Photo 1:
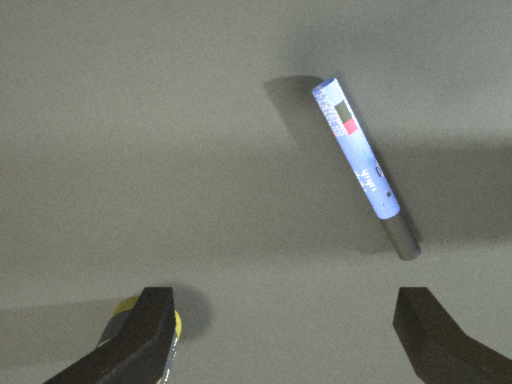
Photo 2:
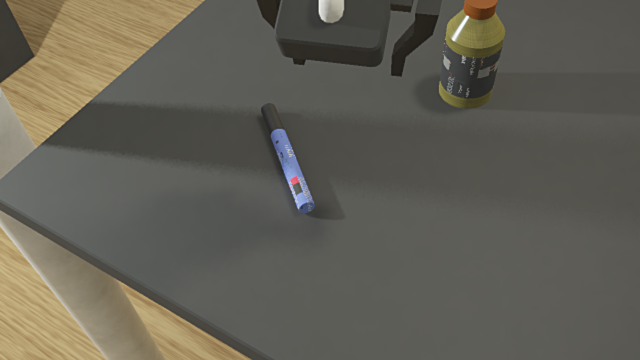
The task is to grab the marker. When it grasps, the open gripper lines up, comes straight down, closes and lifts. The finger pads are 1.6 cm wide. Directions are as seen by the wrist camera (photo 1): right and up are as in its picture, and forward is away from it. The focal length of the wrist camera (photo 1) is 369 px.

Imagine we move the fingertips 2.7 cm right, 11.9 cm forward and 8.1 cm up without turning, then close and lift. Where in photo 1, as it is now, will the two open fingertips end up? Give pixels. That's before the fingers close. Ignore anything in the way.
(257, 122) and (367, 123)

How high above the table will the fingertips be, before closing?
0.4 cm

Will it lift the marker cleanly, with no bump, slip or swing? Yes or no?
Yes

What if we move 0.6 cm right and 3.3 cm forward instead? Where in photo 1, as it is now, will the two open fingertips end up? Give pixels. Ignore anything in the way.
(206, 281) and (379, 281)

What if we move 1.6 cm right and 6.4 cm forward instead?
(236, 266) and (379, 266)

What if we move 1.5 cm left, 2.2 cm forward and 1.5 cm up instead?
(147, 250) and (334, 250)
